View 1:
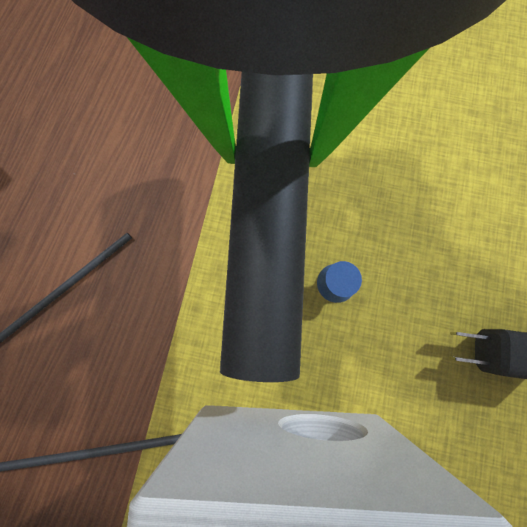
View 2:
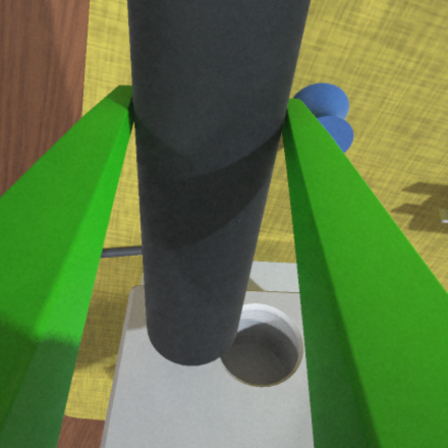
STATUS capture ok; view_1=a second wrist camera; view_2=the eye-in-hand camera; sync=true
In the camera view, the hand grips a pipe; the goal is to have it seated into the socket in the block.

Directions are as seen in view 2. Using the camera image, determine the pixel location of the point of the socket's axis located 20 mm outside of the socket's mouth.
(266, 311)
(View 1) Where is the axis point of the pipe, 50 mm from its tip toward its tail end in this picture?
(267, 239)
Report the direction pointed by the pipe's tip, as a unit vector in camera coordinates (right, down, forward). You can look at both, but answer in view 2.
[-0.12, 0.70, 0.70]
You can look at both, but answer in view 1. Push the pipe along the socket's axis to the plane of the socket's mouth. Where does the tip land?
(257, 425)
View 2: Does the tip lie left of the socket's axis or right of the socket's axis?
left
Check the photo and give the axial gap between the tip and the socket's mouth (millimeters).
17.9 mm
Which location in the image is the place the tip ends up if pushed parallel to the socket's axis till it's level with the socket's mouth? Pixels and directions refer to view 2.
(191, 349)
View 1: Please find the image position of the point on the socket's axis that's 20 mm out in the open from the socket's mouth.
(323, 369)
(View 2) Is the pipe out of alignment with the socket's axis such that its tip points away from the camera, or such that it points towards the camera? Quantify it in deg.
away, 3.0 degrees
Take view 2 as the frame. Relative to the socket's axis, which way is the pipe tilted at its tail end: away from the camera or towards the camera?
towards
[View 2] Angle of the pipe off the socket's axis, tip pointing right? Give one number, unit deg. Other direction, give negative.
-0.9
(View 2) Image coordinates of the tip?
(193, 321)
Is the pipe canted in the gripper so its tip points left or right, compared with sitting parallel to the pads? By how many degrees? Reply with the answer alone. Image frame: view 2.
left, 0.8 degrees
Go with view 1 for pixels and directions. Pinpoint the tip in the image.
(259, 373)
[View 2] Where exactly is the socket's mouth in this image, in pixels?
(258, 342)
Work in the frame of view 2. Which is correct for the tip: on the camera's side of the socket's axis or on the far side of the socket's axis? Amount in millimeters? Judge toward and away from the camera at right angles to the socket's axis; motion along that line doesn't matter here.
camera's side, 6.8 mm
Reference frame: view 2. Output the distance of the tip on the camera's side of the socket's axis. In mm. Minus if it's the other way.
6.8
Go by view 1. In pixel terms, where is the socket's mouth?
(322, 425)
